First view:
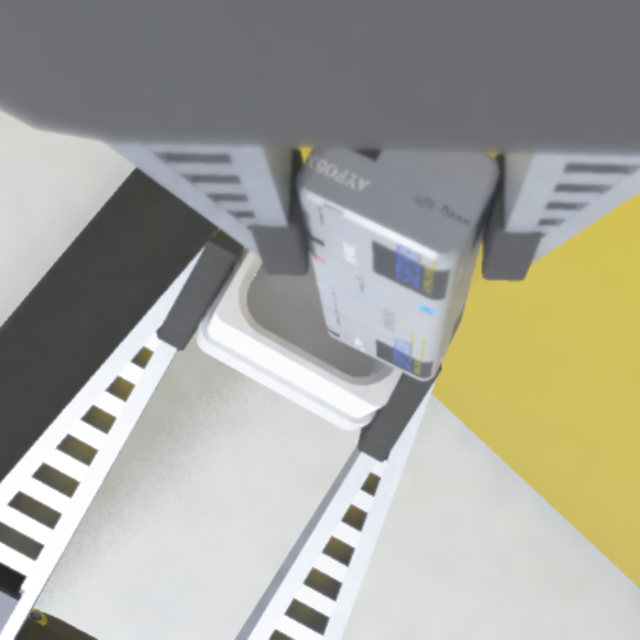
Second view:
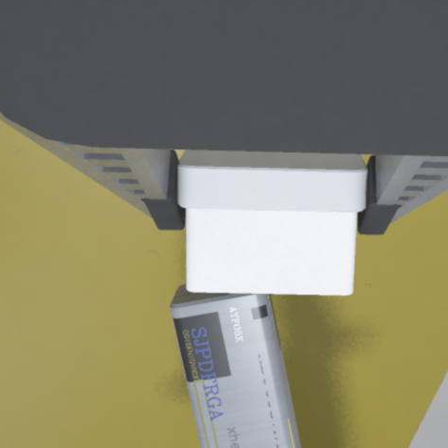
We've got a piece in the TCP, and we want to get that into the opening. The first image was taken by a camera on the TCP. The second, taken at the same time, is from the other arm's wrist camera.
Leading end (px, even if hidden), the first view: [394, 322]
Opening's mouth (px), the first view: [334, 296]
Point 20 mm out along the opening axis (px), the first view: [357, 271]
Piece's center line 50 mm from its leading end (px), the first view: [396, 233]
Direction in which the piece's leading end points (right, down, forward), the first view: [-0.02, 0.32, 0.95]
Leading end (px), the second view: [219, 286]
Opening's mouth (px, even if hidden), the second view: [270, 269]
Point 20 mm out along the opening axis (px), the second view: [267, 361]
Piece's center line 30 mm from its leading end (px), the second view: [247, 423]
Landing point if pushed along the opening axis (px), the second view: [219, 267]
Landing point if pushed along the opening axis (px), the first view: [388, 327]

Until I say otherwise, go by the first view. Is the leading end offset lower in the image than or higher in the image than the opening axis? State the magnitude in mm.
Lower, 5 mm

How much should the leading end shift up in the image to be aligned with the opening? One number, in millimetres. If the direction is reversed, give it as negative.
+5

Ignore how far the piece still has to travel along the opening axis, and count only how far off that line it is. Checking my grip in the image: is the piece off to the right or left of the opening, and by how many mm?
Right, 9 mm

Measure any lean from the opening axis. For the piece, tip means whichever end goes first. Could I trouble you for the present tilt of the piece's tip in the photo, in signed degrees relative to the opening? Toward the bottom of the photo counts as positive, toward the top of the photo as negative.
+3°

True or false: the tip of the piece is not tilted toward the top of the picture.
True

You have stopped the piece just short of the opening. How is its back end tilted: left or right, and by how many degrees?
Left, 12°

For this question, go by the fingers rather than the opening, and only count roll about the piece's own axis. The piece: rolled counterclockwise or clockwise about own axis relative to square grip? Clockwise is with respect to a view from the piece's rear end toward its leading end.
Clockwise
